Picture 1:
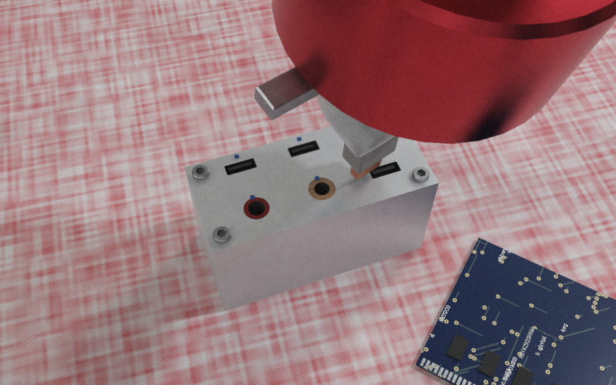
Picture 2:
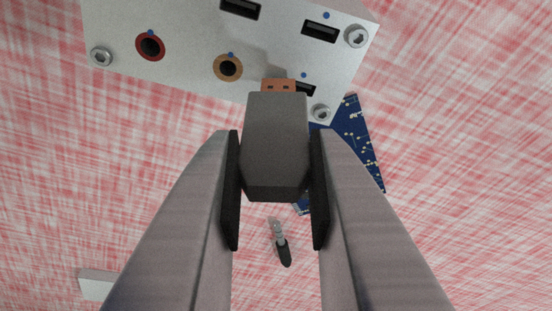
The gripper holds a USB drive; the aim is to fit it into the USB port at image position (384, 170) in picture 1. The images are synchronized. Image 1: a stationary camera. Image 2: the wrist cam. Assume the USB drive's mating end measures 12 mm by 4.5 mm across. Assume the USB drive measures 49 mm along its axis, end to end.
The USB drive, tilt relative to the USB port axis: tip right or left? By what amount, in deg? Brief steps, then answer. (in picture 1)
Tip at (365, 169)
10 mm back along its center line: (368, 155)
If it were straight, that would be at (367, 153)
The difference has a component of 1.4 px right
At about 2.6 px/mm, that's 1.4 / 2.6 = 0.5 mm
Its back end leans asin(0.5 / 10) = 3° that way, so its tip points left
Answer: 3 degrees left
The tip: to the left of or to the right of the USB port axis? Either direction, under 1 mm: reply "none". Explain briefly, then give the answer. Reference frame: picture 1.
Tip at (365, 169), USB port at (384, 170)
Gap along the axis ≈ 3.1 mm
Pushed straight in, it lands at (364, 173)
Its miss has a component of 19.4 px left
Scale that way ≈ 2.5 px/mm
Offset = 19.4 / 2.5 = 7.8 mm
Answer: left
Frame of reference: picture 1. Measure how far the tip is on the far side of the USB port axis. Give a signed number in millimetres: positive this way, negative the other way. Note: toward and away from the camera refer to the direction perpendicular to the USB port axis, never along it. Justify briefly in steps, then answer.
Picture 1: tip at (365, 169), USB port at (384, 170)
Picture 2: tip at (278, 83), USB port at (298, 87)
Let g be the gap along the axis, d the offset away from picture 1's camera, and s the offset to the right in picture 1
s ≈ -7.8 mm
In picture 1 it looks -0.8 mm out along the axis: 0.6 g + 0.8 d + 0.02 s = -0.8
In picture 2 it looks -2.5 mm out along the axis: 0.48 g - 0.5 d + 0.72 s = -2.5
Solving: g = 3.2 mm, d = -3.2 mm
Answer: -3.2
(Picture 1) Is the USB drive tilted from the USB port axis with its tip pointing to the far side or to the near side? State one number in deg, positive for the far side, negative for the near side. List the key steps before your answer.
Tip at (365, 169)
10 mm back along its center line: (368, 155)
If it were straight, that would be at (367, 153)
The difference has a component of 2.0 px to the near side
At about 2.05 px/mm, that's 2.0 / 2.05 = 1.0 mm
Its back end leans asin(1.0 / 10) = 6° that way, so its tip points to the far side
Answer: 6
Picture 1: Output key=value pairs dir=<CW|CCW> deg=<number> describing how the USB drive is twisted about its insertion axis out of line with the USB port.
dir=CCW deg=17
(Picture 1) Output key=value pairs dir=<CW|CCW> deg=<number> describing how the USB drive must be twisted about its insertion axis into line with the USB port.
dir=CW deg=17
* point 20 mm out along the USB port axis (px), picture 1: (389, 138)
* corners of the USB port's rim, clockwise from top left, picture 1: (368, 169), (396, 161), (401, 170), (372, 179)
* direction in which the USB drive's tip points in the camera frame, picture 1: [-0.04, 0.48, 0.88]
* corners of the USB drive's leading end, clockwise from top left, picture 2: (261, 77), (295, 78), (294, 88), (262, 88)
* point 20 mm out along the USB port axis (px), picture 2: (302, 117)
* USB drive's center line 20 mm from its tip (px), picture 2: (276, 119)
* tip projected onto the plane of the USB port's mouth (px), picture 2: (278, 79)
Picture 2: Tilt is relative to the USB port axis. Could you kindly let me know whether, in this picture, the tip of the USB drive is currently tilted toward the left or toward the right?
The tip is tilted toward the right.
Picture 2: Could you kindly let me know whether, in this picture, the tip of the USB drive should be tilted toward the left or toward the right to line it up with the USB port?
The tip should be tilted toward the left.
